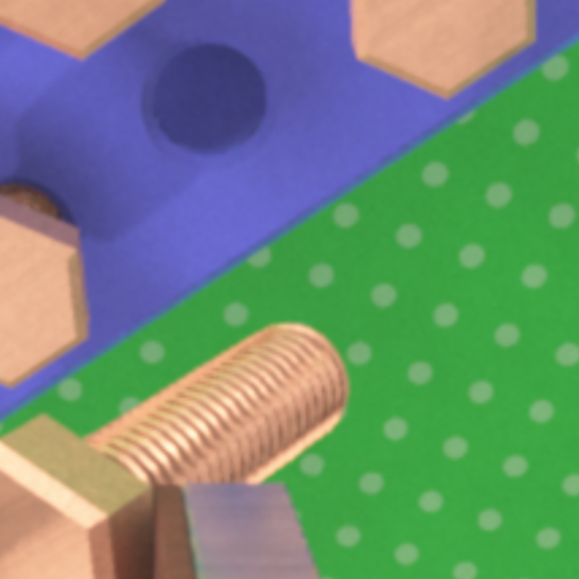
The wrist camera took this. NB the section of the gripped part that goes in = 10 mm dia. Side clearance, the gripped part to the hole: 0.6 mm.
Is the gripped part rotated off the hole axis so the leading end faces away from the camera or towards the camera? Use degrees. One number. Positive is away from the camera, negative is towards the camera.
8

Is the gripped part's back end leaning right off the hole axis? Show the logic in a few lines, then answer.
Leading end at x=296, y=379
30 mm back along its center line: x=110, y=504
If it were straight, that would be at x=320, y=554
The difference has a component of 204.0 px left
At about 14.34 px/mm, that's 204.0 / 14.34 = 14.2 mm
Its back end leans asin(14.2 / 30) = 28° that way, so its leading end points right
So: no

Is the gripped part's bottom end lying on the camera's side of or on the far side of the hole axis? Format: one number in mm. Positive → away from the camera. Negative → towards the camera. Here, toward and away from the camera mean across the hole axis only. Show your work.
Leading end at x=296, y=379, hole at x=210, y=103
Gap along the axis ≈ 44.3 mm
Pushed straight in, it lands at x=271, y=201
Its miss has a component of 104.5 px away from the camera
Scale that way ≈ 9.73 px/mm
Offset = 104.5 / 9.73 = 10.7 mm
So: 10.7
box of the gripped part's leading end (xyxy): [243, 323, 350, 435]
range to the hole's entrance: 21.2 cm
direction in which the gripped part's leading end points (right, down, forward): [0.53, -0.35, 0.77]
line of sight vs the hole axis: 16°
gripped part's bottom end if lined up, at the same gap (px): x=220, y=263
